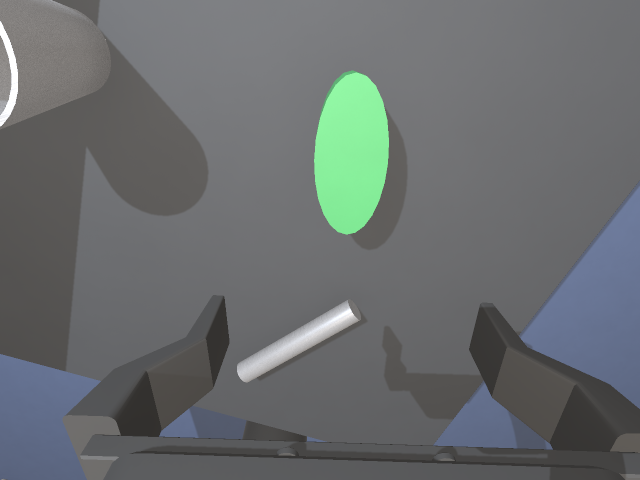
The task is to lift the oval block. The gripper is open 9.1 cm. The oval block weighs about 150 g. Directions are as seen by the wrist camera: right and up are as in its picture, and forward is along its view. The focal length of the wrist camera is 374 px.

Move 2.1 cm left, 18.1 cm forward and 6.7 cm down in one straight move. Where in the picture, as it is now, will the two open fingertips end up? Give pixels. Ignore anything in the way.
(255, 353) and (362, 356)

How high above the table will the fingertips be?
4.1 cm

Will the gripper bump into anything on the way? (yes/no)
no
